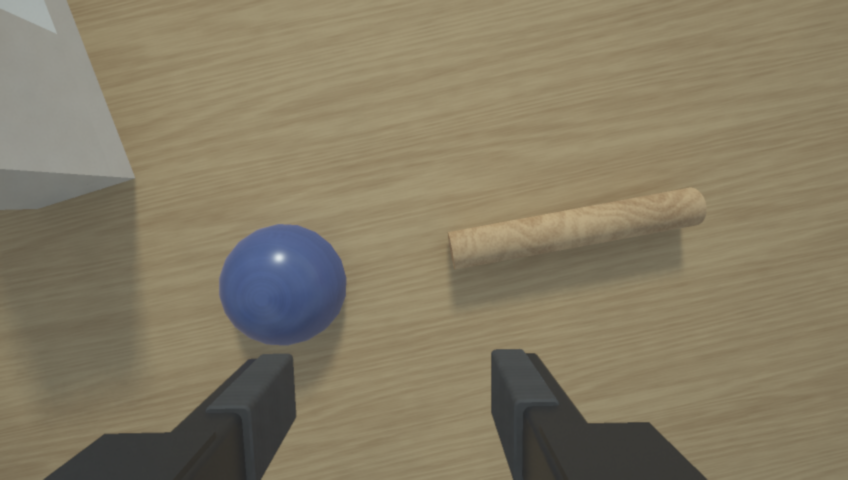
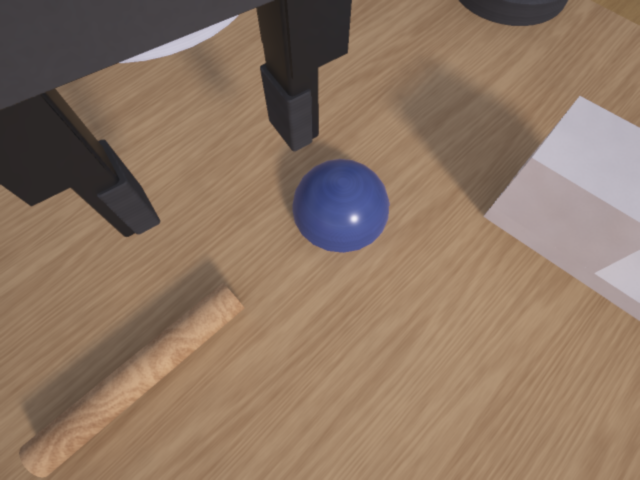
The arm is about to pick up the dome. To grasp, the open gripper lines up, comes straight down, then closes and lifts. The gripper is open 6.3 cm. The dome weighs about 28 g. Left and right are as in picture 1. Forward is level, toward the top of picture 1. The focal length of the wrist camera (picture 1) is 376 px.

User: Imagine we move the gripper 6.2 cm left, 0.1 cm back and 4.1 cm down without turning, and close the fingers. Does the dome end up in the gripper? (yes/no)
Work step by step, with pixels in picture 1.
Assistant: Open fingertips: (183, 342) and (330, 339)
Their height above the table: 1.8 cm
Way in: clear.
The fingers overlap it by 0.8 cm from their tips.
They meet a corner or a slope.
That's too steep for friction to hold.
Answer: no
